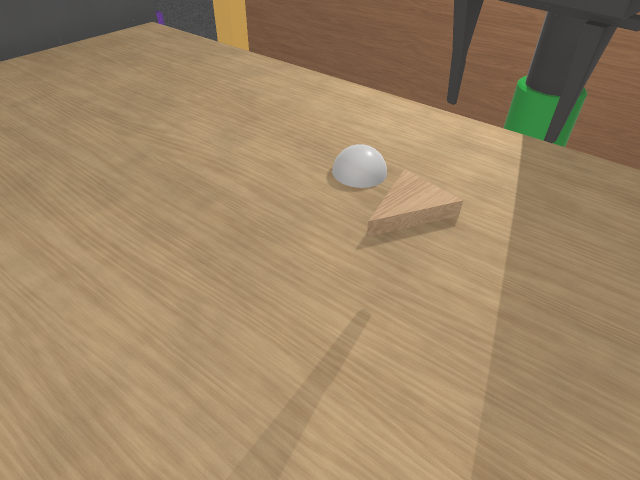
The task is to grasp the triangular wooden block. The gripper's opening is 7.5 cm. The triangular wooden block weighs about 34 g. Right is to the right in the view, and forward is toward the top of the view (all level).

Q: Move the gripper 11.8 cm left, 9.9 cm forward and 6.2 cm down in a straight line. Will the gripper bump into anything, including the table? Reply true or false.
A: false
